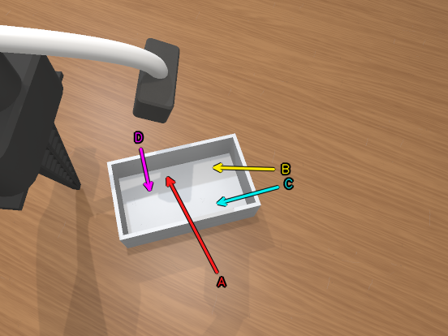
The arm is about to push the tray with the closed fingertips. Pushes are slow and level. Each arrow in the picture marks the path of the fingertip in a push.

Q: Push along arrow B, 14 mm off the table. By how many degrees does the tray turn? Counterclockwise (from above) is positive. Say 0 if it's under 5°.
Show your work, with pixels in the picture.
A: The push goes from [273, 169] to [214, 167].
In the picture, it goes mostly left.
The center of mass is at [182, 191].
The push's line passes above the center of mass.
Pushing left, above the center of mass, turns it counterclockwise.
Answer: 9
